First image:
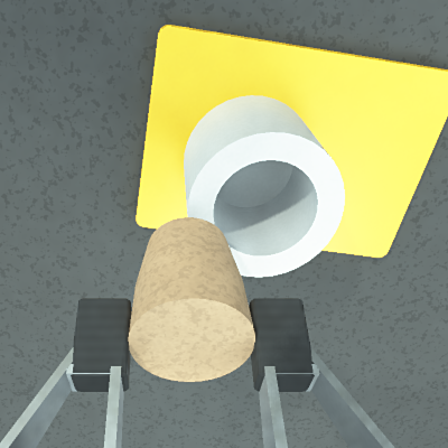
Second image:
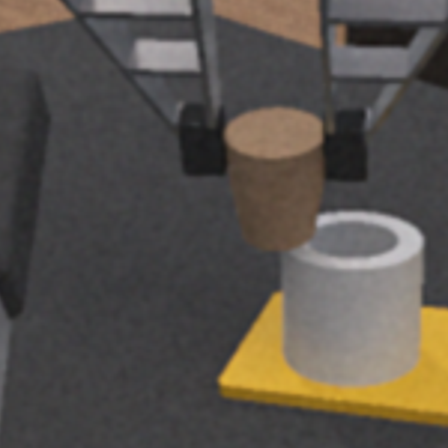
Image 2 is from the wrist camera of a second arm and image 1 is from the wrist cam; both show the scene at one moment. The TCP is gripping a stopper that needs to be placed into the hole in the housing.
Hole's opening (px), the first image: (265, 210)
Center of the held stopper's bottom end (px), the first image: (187, 250)
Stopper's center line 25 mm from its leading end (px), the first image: (191, 337)
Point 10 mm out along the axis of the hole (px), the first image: (273, 232)
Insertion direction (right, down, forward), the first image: [0.00, -0.57, 0.82]
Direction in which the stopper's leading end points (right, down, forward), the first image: [0.00, -0.70, 0.71]
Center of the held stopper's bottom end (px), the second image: (278, 230)
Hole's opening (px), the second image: (352, 239)
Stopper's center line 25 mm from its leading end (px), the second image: (275, 137)
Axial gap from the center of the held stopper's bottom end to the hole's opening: 0.5 cm
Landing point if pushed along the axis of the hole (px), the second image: (278, 248)
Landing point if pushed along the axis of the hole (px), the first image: (186, 240)
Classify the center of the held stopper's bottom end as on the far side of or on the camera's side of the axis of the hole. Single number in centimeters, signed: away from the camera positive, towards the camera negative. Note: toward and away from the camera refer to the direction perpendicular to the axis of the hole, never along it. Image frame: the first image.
0.3
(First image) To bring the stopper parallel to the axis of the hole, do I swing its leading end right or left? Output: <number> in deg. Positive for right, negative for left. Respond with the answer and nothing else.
-2
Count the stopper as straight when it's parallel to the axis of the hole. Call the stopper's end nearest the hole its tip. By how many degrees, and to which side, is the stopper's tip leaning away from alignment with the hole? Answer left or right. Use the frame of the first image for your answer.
2 degrees, right
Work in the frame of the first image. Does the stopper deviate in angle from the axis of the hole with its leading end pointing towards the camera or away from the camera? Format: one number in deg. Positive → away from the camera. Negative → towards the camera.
-10
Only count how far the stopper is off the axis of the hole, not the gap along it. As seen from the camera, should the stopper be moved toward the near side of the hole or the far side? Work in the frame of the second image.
far
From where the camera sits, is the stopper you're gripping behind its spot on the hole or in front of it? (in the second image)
In front
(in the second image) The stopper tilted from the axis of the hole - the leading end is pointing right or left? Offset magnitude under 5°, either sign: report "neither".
neither
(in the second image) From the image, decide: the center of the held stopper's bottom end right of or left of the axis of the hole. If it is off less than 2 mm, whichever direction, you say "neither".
Left
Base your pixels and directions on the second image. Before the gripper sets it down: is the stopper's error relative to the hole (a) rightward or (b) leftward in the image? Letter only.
b
